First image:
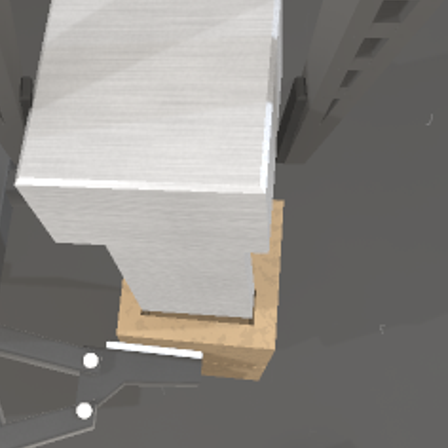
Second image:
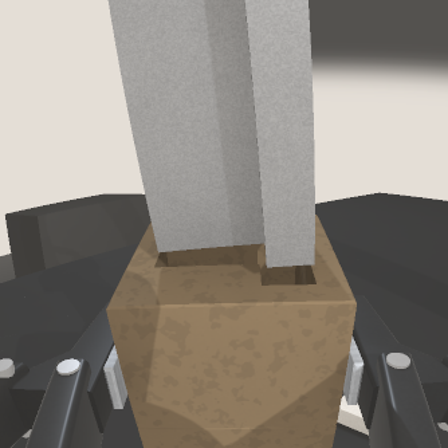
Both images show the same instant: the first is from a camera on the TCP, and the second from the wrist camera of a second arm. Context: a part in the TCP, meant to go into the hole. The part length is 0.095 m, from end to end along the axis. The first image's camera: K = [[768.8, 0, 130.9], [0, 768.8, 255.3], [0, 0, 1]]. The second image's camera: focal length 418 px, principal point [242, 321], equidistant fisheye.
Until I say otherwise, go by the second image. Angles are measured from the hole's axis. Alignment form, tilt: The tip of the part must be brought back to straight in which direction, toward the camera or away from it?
The tip must be brought back 6° toward the camera.
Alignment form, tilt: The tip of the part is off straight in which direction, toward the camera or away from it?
The tip is off straight by 6° away from the camera.
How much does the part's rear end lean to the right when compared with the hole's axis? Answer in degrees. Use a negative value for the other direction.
-4
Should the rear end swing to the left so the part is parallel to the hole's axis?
No
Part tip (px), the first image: [201, 262]
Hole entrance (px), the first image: [201, 266]
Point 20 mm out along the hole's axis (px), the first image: [201, 245]
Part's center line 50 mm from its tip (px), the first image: [180, 186]
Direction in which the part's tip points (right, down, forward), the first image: [0.18, 0.36, 0.91]
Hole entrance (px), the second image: [232, 249]
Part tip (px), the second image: [233, 230]
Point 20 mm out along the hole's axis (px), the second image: [228, 163]
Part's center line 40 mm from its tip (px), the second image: [211, 45]
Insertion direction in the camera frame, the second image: [0.03, 0.82, 0.57]
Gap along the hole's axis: 4.7 mm
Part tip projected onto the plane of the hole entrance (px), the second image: [233, 249]
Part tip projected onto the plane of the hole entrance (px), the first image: [201, 267]
